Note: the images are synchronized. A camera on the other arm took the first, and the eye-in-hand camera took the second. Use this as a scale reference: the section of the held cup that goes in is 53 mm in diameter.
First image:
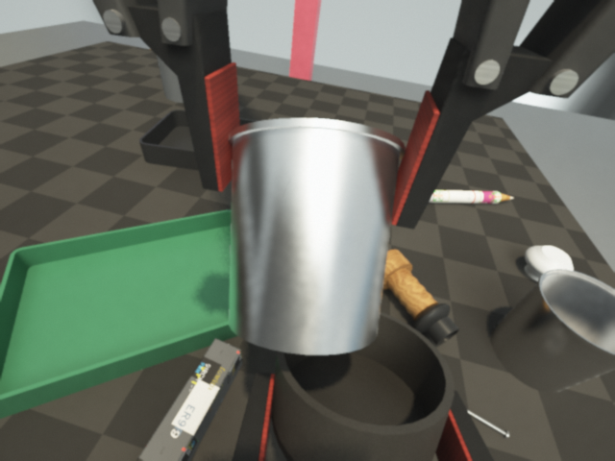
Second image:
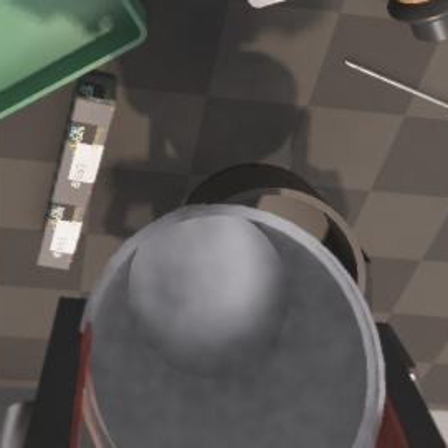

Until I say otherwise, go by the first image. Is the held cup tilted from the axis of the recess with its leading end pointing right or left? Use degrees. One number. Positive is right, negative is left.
4
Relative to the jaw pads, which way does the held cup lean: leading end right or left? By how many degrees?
Right, 7 deg
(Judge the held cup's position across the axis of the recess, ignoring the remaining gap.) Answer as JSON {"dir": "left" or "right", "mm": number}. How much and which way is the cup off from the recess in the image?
{"dir": "left", "mm": 22.7}
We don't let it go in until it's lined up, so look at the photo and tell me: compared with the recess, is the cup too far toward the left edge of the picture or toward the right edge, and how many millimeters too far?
Toward the left edge, 22.7 mm
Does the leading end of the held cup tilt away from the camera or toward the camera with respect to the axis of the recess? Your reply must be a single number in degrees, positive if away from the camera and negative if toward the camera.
-16
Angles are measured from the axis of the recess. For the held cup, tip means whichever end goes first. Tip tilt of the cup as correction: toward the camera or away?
As correction, the tip should be tilted 16° away from the camera.
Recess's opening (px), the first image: (361, 351)
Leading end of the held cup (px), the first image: (302, 321)
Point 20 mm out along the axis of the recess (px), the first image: (370, 305)
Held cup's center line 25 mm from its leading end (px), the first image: (307, 253)
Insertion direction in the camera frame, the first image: [-0.10, 0.95, 0.31]
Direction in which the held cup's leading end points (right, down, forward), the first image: [-0.07, 1.00, 0.03]
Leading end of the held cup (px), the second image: (207, 289)
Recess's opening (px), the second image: (271, 278)
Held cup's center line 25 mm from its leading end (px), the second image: (212, 310)
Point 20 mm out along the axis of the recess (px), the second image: (287, 311)
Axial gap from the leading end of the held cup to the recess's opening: 9.5 mm
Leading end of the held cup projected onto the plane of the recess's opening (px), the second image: (204, 274)
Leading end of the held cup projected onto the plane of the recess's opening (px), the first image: (300, 342)
